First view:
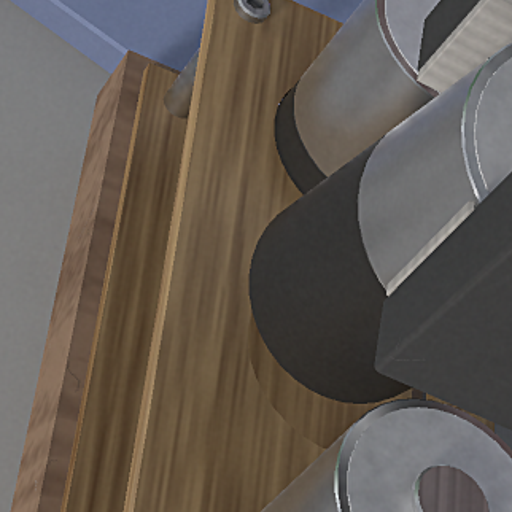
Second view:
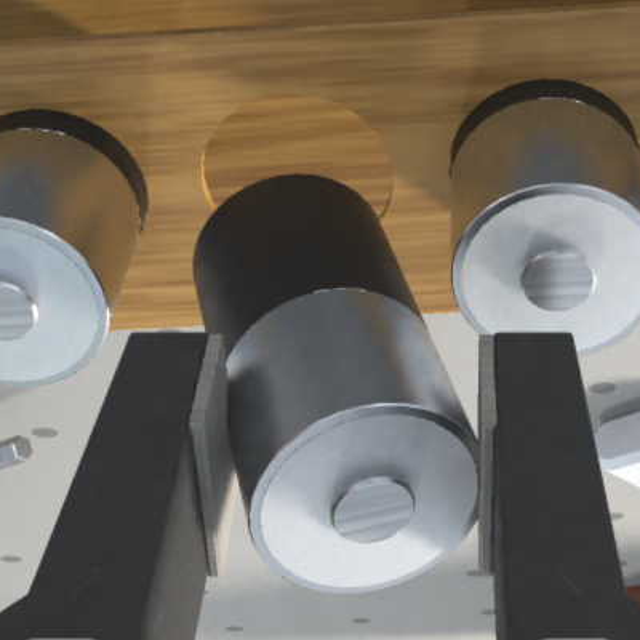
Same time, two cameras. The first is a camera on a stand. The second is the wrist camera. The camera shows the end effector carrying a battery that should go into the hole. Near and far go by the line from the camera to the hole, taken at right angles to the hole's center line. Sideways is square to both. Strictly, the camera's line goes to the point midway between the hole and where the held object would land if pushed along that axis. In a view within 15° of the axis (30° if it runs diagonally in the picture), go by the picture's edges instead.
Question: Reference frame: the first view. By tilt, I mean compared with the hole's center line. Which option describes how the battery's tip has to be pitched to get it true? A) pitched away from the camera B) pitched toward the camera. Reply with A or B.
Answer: B
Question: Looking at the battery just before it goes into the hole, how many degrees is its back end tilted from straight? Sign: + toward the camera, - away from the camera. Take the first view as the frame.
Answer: +13°
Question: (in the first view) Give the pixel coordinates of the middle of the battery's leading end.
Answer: (347, 298)
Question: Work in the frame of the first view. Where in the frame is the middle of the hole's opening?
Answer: (343, 363)
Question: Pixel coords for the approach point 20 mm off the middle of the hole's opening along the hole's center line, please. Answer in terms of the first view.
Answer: (426, 280)
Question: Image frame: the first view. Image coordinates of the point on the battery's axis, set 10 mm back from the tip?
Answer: (386, 274)
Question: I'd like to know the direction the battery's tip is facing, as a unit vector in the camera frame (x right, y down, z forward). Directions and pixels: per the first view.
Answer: [-0.50, 0.31, 0.81]
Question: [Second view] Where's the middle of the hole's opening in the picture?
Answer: (297, 179)
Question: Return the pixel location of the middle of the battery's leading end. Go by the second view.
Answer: (290, 258)
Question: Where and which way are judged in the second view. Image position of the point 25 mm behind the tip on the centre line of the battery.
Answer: (325, 366)
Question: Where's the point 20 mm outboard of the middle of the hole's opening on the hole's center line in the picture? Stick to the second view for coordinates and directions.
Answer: (283, 259)
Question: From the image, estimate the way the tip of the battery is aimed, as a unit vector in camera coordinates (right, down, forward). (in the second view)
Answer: [-0.26, -0.52, 0.82]
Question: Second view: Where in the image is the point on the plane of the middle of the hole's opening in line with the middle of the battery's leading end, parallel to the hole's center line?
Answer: (297, 214)
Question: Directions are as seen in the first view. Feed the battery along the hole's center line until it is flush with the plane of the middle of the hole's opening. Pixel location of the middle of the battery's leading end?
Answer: (303, 343)
